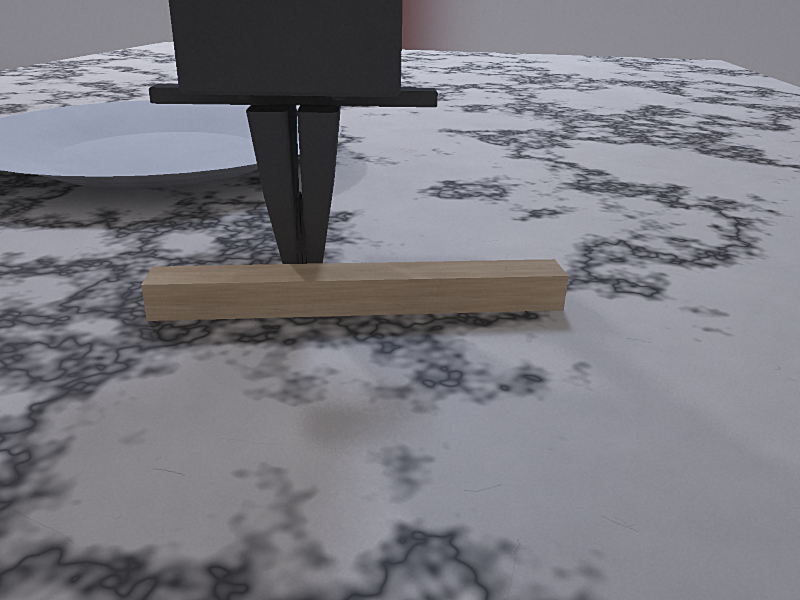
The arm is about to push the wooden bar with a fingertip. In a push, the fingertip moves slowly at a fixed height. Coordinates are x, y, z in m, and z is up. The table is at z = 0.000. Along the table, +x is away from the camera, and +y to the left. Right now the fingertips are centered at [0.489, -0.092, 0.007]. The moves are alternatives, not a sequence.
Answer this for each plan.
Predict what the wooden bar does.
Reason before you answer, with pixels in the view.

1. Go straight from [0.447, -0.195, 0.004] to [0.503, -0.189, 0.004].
Center of mass: [360, 288]
Path: [562, 319] to [523, 262]
Looking along the push, its line passes 0.075 m right of the center of mass.
Pushing on the right turns it counterclockwise.
Answer: It slides, and turns counterclockwise by about 25° (seen from above).

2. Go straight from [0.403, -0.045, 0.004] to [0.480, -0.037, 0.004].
Center of mass: [360, 288]
Path: [119, 374] to [171, 276]
Looking along the push, its line passes 0.078 m left of the center of mass.
Pushing on the left turns it clockwise.
Answer: It slides, and turns clockwise by about 20° (seen from above).

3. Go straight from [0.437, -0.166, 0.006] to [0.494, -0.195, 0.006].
Center of mass: [360, 288]
Path: [488, 324] to [540, 266]
Looking along the push, its line passes 0.055 m right of the center of mass.
Pushing on the right turns it counterclockwise.
Answer: It slides, and turns counterclockwise by about 20° (seen from above).

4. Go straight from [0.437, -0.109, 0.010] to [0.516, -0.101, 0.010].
Center of mass: [360, 288]
Path: [330, 313] to [329, 237]
Looking along the push, its line passes 0.012 m left of the center of mass.
Pushing on the left turns it clockwise.
Answer: It slides, and turns clockwise by about 40° (seen from above).

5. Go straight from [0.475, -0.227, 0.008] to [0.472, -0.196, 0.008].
Center of mass: [360, 288]
Path: [625, 280] to [552, 282]
The line of the push goes through the center of mass.
That leaves almost no lever to turn it.
Answer: It slides along with almost no turn.

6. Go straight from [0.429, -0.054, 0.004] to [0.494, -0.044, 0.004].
Center of mass: [360, 288]
Path: [174, 335] to [196, 264]
Looking along the push, its line passes 0.068 m left of the center of mass.
Pushing on the left turns it clockwise.
Answer: It slides, and turns clockwise by about 30° (seen from above).

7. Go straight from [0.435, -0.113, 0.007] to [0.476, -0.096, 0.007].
Center of mass: [360, 288]
Path: [341, 323] to [308, 277]
Looking along the push, its line passes 0.016 m left of the center of mass.
Pushing on the left turns it clockwise.
Answer: It slides, and turns clockwise by about 20° (seen from above).
